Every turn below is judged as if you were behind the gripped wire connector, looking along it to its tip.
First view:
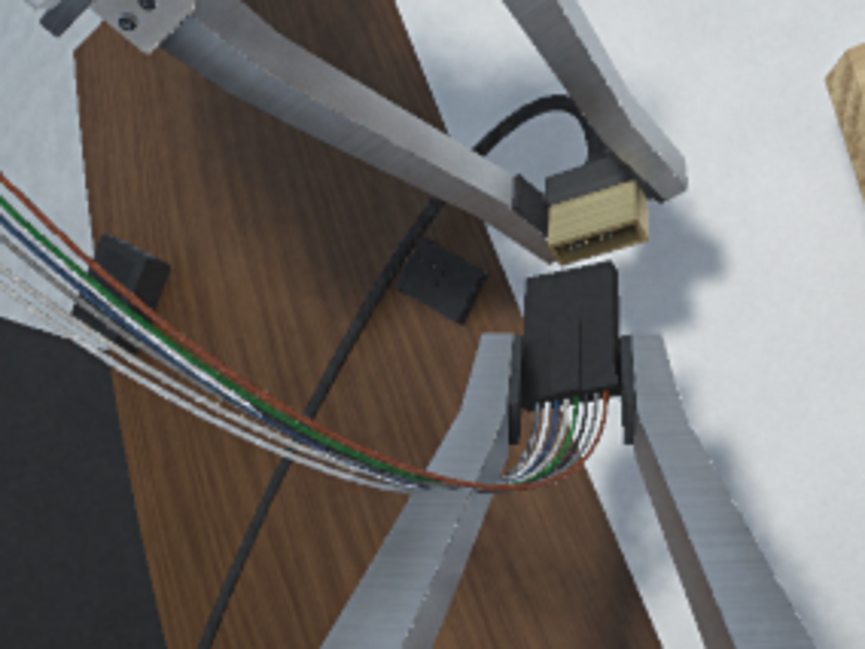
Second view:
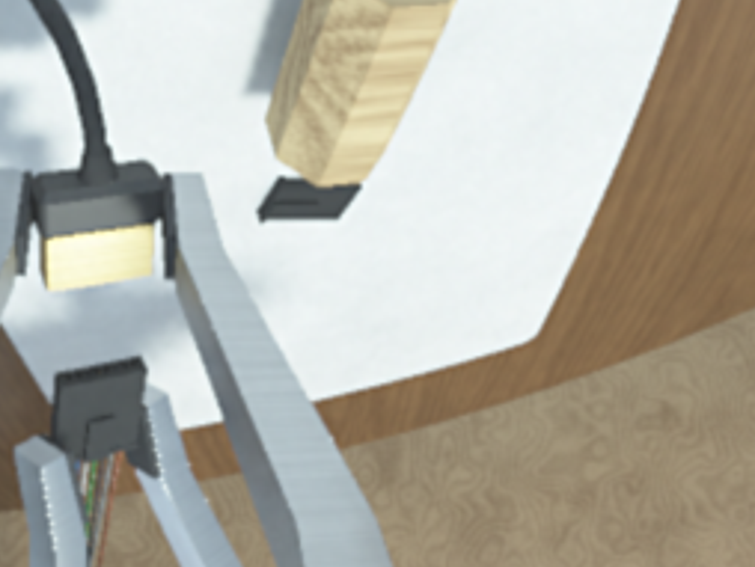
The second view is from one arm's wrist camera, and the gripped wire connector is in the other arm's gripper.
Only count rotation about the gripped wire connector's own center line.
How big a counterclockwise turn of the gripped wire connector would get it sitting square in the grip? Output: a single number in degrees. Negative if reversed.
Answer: -21
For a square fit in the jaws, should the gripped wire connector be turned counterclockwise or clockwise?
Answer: Clockwise
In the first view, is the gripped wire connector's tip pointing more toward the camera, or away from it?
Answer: Away
